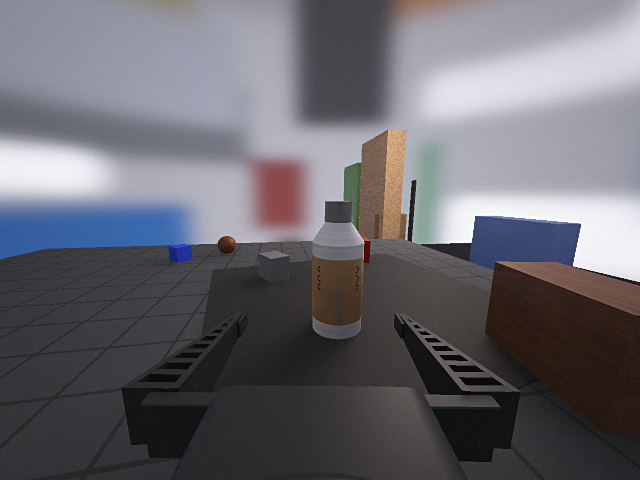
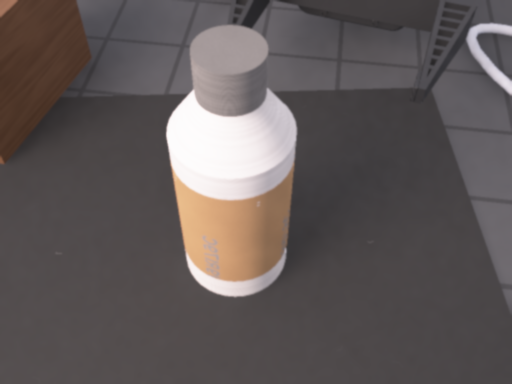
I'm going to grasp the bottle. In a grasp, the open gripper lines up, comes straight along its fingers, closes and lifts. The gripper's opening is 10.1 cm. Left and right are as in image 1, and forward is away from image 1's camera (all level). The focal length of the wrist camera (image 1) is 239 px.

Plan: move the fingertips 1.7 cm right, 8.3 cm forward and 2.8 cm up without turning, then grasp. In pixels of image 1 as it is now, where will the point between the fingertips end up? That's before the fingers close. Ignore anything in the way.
(337, 251)

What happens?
It's held firmly, and lifts cleanly.
